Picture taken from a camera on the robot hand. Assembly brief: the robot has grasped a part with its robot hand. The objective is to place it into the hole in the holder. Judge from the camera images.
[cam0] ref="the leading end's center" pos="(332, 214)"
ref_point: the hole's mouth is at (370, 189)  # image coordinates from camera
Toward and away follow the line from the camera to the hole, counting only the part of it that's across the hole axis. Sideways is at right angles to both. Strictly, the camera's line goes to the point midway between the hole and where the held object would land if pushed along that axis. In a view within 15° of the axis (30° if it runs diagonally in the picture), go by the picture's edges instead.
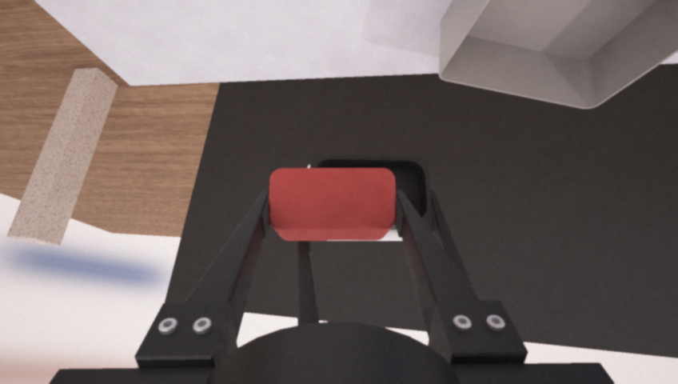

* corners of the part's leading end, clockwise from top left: (281, 190), (383, 190), (385, 238), (280, 239)
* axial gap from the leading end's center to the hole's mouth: 6.4 mm
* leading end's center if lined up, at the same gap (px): (372, 185)
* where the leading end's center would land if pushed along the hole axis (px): (332, 217)

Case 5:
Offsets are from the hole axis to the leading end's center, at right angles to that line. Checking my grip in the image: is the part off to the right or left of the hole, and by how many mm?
Left, 12.7 mm

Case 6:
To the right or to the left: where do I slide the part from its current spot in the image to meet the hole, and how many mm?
To the right, 12.7 mm

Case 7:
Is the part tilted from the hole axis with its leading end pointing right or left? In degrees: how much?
3° right

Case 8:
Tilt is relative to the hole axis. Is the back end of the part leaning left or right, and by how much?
Left, 3°

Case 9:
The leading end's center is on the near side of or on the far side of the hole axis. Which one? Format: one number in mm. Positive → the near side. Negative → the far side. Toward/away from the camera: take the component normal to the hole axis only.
21.2

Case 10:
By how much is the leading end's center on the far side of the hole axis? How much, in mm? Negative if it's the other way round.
-21.2

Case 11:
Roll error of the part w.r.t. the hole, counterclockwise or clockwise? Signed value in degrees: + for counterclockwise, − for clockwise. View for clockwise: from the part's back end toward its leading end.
0
